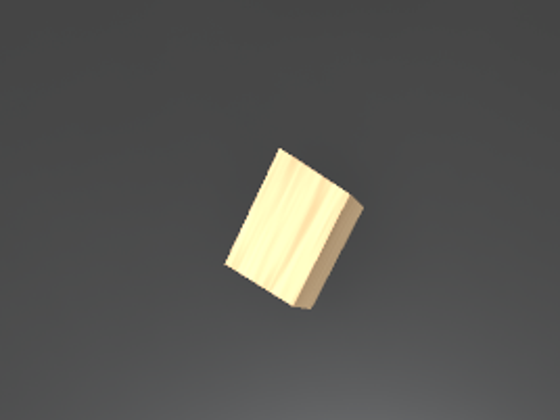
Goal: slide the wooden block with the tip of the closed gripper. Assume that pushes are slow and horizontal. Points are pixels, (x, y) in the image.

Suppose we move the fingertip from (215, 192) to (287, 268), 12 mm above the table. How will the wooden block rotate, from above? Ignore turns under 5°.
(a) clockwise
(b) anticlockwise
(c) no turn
b
